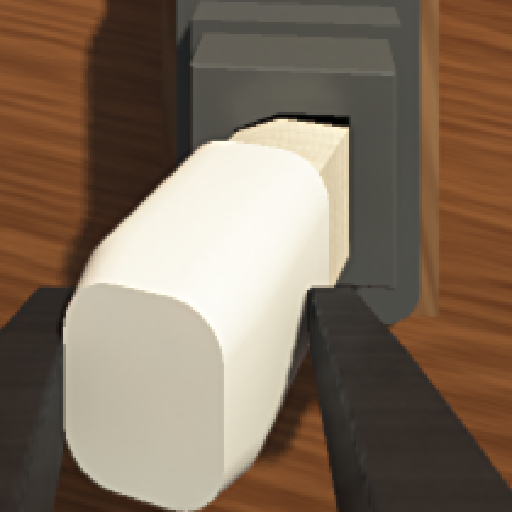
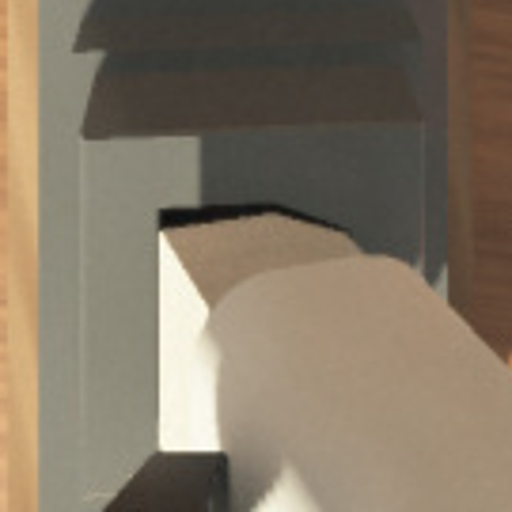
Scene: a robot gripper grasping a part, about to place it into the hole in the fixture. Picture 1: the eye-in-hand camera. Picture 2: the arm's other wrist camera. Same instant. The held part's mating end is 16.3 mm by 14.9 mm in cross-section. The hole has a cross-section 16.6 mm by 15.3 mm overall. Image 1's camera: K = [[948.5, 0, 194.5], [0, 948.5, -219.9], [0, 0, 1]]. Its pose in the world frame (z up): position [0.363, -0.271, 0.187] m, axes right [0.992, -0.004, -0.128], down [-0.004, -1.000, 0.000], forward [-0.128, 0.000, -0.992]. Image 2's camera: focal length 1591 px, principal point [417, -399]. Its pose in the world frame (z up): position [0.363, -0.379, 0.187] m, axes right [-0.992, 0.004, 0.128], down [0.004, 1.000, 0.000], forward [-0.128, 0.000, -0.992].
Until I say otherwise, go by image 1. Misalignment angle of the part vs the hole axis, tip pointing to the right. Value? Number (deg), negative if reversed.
15
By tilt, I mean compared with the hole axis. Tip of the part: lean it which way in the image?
Left
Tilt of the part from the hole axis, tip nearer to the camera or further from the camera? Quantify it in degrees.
Nearer, 1°
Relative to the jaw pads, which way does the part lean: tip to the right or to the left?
Right
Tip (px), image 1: [292, 182]
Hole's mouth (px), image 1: [291, 175]
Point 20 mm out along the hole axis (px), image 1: [286, 250]
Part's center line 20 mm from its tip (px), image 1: [241, 253]
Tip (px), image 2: [254, 320]
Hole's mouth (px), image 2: [254, 308]
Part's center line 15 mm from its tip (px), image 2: [314, 410]
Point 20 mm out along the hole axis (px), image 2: [263, 440]
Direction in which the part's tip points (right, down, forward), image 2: [-0.37, 0.00, 0.93]
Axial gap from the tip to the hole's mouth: 2 mm
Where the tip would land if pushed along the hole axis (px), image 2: [253, 308]
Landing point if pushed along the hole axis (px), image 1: [292, 175]
